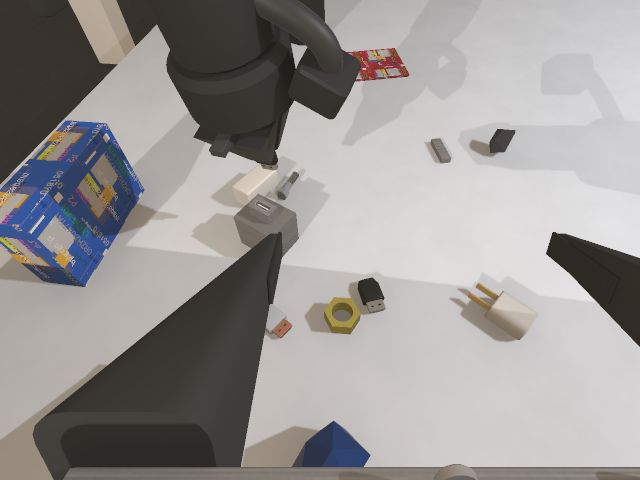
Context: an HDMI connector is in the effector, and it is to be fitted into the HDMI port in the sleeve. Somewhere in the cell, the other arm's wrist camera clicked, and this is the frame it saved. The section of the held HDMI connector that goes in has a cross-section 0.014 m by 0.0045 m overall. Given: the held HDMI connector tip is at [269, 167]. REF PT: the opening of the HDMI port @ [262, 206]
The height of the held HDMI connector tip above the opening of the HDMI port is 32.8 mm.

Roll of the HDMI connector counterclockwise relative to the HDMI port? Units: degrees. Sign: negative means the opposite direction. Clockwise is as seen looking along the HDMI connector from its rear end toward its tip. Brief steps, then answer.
Across its tip, its midline runs from [261, 166] to [277, 169]
Matched to the HDMI port, that would run from [262, 164] to [276, 170]
So it's rolled about 16° counterclockwise
Answer: 16

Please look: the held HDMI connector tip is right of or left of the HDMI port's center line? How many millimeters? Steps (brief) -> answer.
Tip at [269, 167], HDMI port at [262, 206]
Gap along the axis ≈ 32.8 mm
Pushed straight in, it lands at [274, 196]
Its miss has a component of 13.3 px right
Scale that way ≈ 1.15 px/mm
Offset = 13.3 / 1.15 = 11.6 mm
Answer: 11.6 mm right

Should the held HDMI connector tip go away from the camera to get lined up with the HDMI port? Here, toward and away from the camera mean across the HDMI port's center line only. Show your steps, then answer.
Tip at [269, 167], HDMI port at [262, 206]
Gap along the axis ≈ 32.8 mm
Pushed straight in, it lands at [274, 196]
Its miss has a component of 8.0 px away from the camera
Scale that way ≈ 0.83 px/mm
Offset = 8.0 / 0.83 = 9.6 mm
Answer: No
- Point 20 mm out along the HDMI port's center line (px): [259, 189]
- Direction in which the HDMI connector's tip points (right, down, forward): [0.11, 0.46, 0.88]
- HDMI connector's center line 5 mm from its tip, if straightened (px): [268, 162]
